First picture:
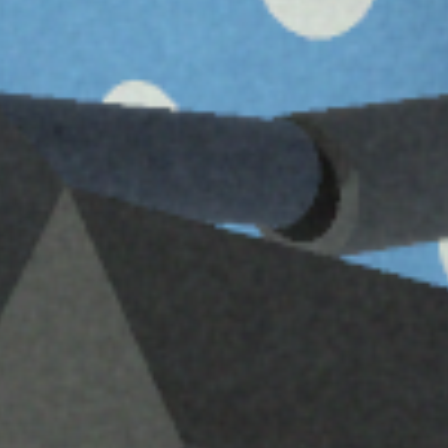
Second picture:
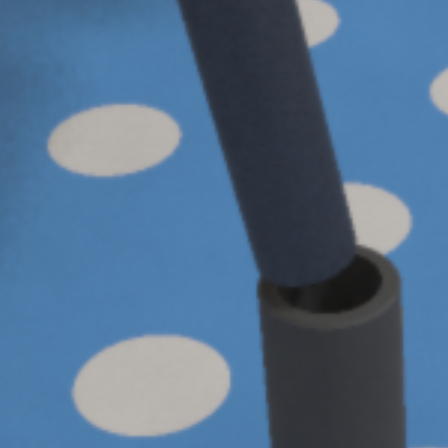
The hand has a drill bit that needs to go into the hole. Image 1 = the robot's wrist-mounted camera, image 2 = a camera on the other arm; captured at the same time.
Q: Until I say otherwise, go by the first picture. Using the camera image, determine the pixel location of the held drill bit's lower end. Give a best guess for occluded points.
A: (284, 173)

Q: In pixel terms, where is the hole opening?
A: (295, 188)

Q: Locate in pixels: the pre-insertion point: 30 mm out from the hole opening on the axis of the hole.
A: (44, 224)

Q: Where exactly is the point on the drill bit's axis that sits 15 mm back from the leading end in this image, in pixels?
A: (162, 164)

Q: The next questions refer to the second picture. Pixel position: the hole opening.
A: (329, 281)

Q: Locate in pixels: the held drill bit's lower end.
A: (308, 260)

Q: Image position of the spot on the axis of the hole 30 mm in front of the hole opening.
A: (313, 12)

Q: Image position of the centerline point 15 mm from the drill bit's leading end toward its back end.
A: (274, 137)

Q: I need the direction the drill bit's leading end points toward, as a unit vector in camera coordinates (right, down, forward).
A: [0.18, 0.76, 0.63]

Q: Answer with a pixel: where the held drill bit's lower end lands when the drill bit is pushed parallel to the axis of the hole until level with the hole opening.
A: (309, 278)

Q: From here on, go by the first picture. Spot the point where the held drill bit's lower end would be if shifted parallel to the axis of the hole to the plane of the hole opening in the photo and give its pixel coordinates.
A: (302, 171)

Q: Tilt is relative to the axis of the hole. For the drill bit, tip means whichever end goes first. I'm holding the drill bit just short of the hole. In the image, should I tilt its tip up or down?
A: Up

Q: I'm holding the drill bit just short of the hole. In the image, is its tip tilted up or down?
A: Down

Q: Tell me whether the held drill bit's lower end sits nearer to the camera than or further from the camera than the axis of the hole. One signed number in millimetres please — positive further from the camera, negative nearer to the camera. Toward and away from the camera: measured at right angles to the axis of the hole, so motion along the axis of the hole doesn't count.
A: -1.3

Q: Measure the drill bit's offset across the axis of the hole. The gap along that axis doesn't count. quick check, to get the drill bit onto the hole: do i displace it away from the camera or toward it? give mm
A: away from the camera, 1.3 mm

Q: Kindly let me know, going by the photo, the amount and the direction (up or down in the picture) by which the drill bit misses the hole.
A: Up, 1.5 mm

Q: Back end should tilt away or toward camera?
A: away

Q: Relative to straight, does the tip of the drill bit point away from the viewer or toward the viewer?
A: away

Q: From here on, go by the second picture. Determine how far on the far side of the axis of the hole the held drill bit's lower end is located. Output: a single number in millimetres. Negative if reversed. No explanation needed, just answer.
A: 0.6
